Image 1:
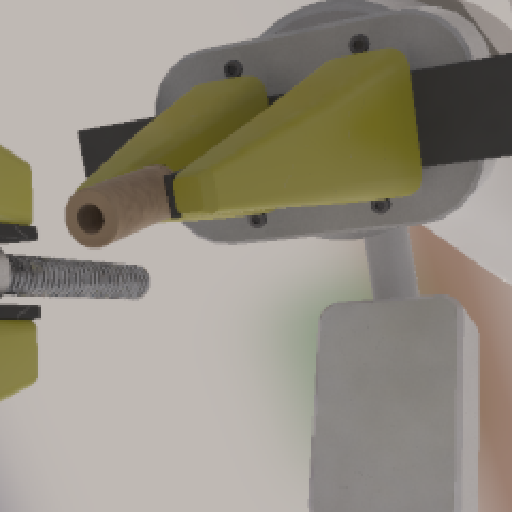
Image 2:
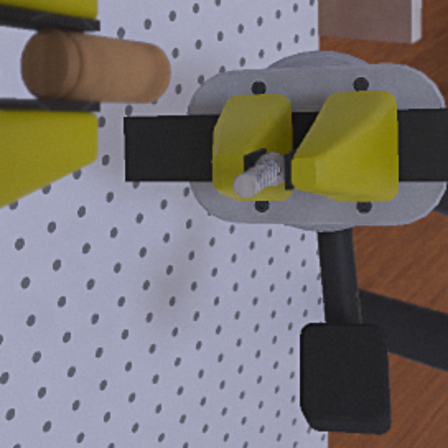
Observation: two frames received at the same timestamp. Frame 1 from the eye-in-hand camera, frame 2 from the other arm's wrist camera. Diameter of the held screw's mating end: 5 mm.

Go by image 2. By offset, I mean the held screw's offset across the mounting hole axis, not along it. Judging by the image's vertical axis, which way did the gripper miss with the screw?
Down
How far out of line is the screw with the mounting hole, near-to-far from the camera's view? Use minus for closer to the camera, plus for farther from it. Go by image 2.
-6 mm
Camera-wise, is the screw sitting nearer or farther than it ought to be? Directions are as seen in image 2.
nearer
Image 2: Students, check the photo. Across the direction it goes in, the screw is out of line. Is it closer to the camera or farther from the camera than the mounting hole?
Closer
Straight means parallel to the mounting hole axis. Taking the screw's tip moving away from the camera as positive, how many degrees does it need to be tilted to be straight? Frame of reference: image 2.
16°
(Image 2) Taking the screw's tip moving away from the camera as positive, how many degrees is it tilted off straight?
-16°
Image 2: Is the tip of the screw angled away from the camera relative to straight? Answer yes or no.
no
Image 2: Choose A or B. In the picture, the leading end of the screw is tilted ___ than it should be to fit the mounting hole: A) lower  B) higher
A
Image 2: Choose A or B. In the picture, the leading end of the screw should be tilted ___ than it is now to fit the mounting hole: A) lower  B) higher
B
